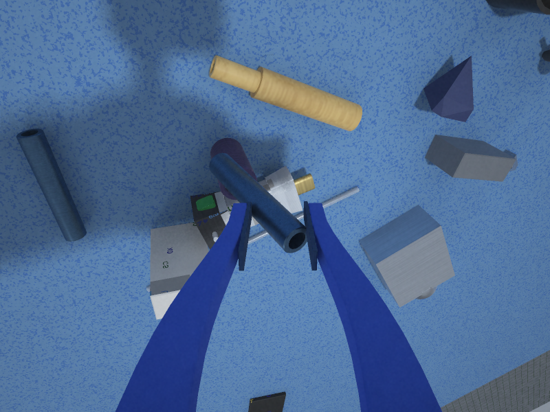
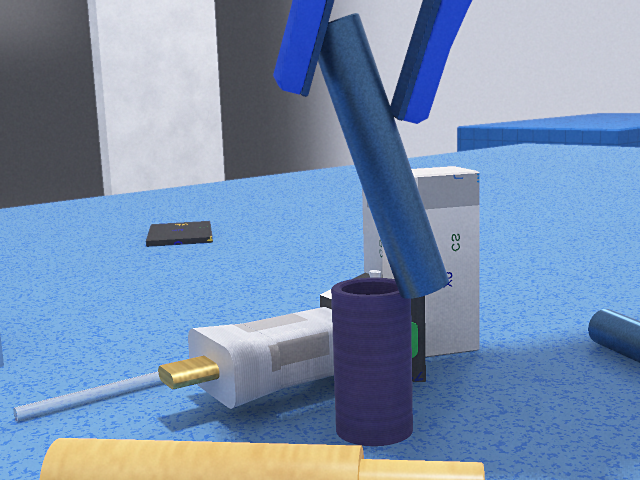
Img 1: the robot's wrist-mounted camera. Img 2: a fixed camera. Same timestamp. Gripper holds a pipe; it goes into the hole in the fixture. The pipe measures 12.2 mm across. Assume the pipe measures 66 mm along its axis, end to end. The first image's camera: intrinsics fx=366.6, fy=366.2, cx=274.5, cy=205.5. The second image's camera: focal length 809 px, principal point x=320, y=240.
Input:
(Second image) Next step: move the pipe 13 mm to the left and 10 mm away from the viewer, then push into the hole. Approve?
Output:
No. Tilt the pipe's tail end 17.6 degrees to the right and 2.8 degrees away from the viewer, pivoting on its leading end. Then make that move, and guide it straight in.
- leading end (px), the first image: x=220, y=164
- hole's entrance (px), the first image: x=238, y=184
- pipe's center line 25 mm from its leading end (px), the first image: x=244, y=188
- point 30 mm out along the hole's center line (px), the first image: x=250, y=215
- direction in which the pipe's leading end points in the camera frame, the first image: [-0.54, -0.52, 0.66]
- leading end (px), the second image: x=424, y=287
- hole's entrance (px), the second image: x=370, y=286
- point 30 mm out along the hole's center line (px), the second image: x=367, y=168
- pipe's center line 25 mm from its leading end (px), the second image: x=391, y=190
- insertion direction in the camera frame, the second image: [0.04, 0.98, 0.19]
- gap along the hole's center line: 2 mm
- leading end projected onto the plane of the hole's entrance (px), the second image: x=424, y=296
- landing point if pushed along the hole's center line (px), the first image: x=219, y=162
